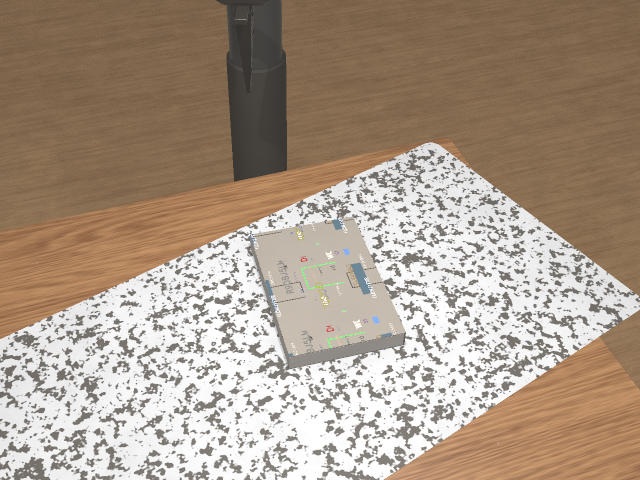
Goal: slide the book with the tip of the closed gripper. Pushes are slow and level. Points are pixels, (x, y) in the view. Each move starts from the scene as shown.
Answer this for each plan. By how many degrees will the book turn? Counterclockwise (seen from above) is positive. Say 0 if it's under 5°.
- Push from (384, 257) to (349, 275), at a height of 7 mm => 0
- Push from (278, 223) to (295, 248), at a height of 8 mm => 0
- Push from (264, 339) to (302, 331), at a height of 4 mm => 11
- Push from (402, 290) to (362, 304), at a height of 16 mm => -15
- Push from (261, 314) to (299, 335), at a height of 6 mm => 15
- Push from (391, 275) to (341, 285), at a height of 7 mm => 0
